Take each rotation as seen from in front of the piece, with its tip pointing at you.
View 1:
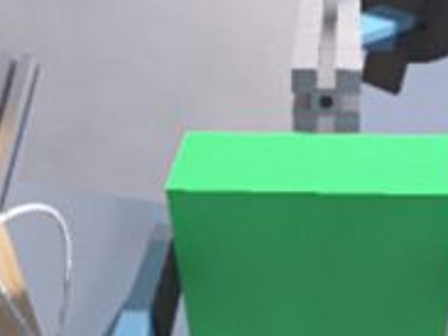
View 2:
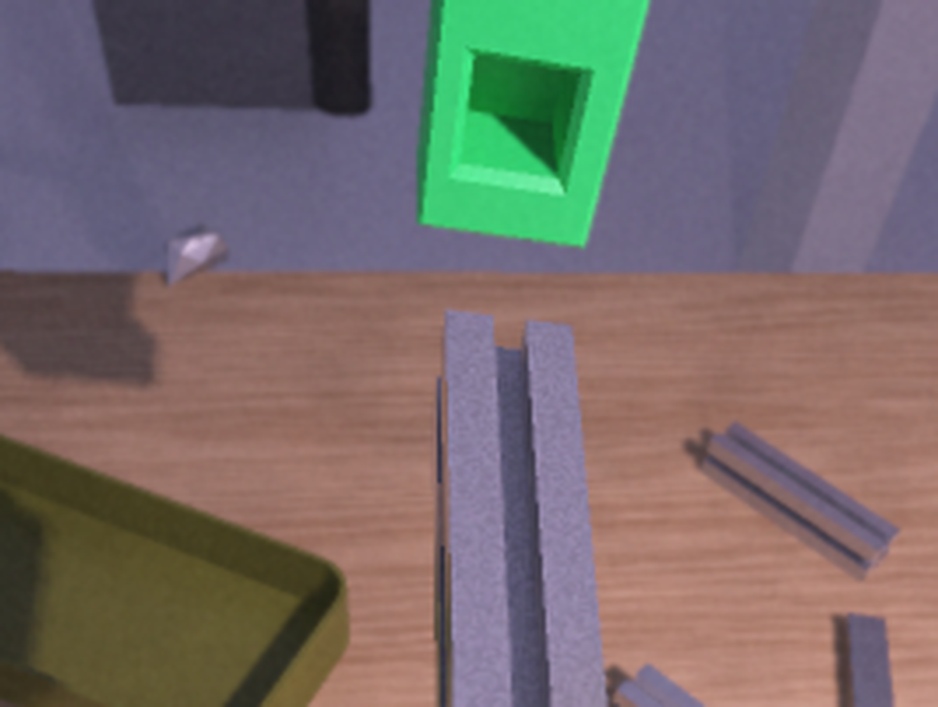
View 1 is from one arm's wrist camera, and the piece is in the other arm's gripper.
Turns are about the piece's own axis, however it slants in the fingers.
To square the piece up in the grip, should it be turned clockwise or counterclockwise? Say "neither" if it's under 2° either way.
clockwise
